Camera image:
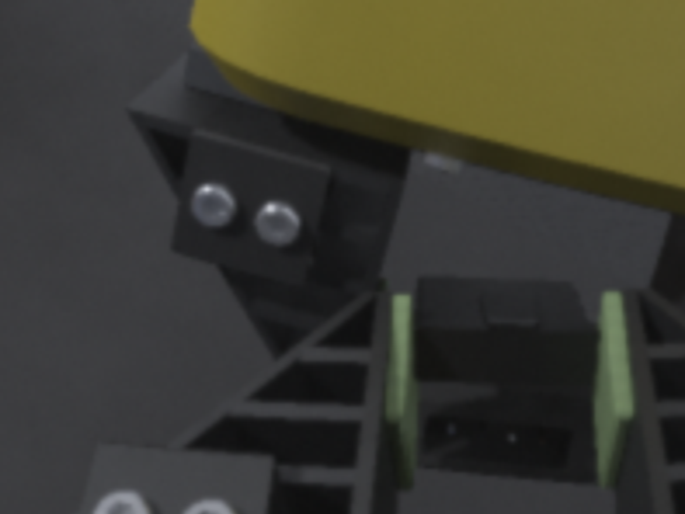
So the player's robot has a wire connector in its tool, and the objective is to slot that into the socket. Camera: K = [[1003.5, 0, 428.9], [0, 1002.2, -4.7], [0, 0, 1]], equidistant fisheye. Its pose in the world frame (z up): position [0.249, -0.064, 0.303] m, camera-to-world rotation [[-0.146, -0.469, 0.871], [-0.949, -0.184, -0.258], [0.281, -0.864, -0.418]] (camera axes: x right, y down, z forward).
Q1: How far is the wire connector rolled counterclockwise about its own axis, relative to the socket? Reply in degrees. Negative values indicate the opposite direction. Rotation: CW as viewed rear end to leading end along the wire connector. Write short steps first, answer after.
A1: Across its leading end, its midline runs from [415, 297] to [570, 303]
Matched to the socket, that would run from [415, 295] to [570, 306]
So it's rolled about 2° counterclockwise
Answer: 2
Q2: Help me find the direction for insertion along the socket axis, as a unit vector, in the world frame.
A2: [0.93, -0.27, -0.26]
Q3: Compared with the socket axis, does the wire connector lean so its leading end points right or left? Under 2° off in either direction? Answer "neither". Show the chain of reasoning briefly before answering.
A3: Leading end at [493, 301]
10 mm back along its center line: [503, 339]
If it were straight, that would be at [494, 339]
The difference has a component of 9.1 px right
At about 8.58 px/mm, that's 9.1 / 8.58 = 1.1 mm
Its rear end leans asin(1.1 / 10) = 6° that way, so its leading end points left
Answer: left
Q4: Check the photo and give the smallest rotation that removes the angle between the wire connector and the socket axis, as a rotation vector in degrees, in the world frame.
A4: [-2, -1, -6]
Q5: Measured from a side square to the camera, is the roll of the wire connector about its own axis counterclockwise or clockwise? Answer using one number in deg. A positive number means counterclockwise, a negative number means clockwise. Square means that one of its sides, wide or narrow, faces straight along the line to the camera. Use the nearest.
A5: -19
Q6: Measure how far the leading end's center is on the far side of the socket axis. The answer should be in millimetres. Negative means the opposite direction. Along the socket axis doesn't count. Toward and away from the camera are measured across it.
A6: -22.9
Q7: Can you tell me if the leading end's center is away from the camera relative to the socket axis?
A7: no
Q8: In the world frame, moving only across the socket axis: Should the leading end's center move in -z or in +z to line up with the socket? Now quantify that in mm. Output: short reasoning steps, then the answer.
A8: Move right ≈ 0.1 mm, along [-0.18, -0.93, 0.33]
Move away from the camera ≈ 22.9 mm, along [-0.33, -0.26, -0.91]
z: 0.1 × 0.33 + 22.9 × -0.91 = -20.8 mm
Answer: -z, 20.8 mm
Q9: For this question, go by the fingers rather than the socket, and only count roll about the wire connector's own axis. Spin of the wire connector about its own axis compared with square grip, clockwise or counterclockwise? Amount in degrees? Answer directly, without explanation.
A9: clockwise, 6°
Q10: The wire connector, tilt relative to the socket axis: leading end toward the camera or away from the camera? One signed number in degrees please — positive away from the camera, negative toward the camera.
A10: 0
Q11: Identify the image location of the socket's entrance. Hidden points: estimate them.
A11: [497, 442]
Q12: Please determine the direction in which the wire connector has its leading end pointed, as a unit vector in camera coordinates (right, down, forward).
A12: [-0.05, -0.17, 0.98]
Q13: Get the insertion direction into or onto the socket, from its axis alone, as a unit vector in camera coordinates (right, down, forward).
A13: [0.05, -0.16, 0.99]
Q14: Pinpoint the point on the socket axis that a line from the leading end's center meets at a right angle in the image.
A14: [497, 448]
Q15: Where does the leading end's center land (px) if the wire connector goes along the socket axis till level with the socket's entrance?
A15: [493, 296]
